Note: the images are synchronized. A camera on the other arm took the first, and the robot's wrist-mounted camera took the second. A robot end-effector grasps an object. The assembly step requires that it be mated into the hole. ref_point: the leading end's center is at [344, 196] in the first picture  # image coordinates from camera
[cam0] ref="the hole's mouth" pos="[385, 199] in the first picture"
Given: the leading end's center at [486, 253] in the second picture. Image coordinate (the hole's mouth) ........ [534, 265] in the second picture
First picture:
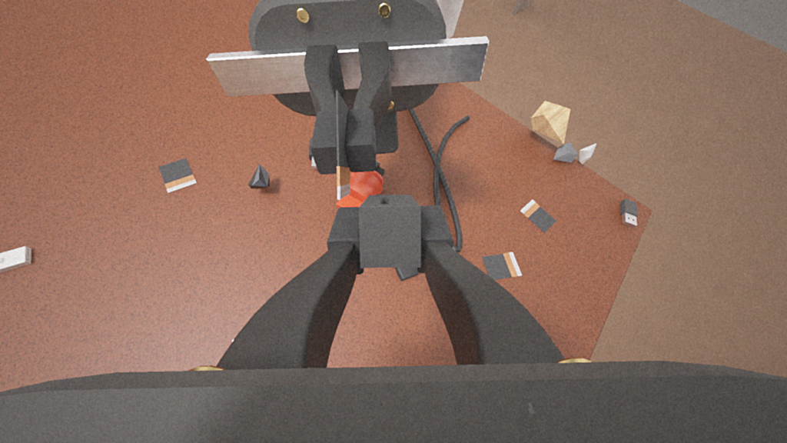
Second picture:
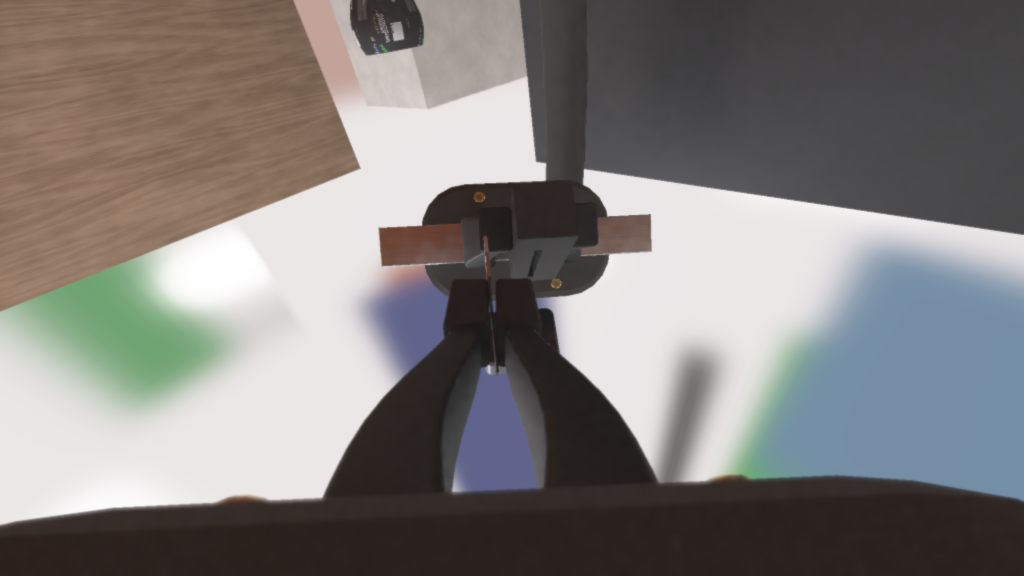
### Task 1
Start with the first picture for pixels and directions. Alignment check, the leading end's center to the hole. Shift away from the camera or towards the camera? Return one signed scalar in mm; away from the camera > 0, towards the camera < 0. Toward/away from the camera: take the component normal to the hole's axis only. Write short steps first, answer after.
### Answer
The first picture: leading end at [344, 196], hole at [385, 199]
The second picture: leading end at [486, 253], hole at [534, 265]
Let g be the gap along the axis, d the offset away from the first picture's camera, and s the offset to the right in the first picture
s ≈ -13.1 mm
In the first picture it looks 1.4 mm out along the axis: 1.0 g + 0.09 d + 0.01 s = 1.4
In the second picture it looks -4.4 mm out along the axis: 0.95 g - 0.32 d + 0.02 s = -4.4
Solving: g = 0.3 mm, d = 13.8 mm
Final answer: -13.8
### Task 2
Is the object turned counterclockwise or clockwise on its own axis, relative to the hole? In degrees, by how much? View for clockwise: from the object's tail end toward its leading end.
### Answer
0°
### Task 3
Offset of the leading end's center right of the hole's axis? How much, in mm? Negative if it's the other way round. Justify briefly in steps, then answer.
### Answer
Leading end at [344, 196], hole at [385, 199]
Gap along the axis ≈ 0.2 mm
Pushed straight in, it lands at [344, 196]
Its miss has a component of 40.2 px left
Scale that way ≈ 3.07 px/mm
Offset = 40.2 / 3.07 = 13.1 mm
Final answer: -13.1
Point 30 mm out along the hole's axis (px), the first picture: [383, 95]
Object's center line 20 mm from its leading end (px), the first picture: [343, 136]
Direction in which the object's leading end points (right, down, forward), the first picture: [-0.01, 0.98, 0.17]
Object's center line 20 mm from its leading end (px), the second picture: [493, 327]
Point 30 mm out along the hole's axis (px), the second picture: [544, 366]
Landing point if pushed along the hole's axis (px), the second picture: [486, 252]
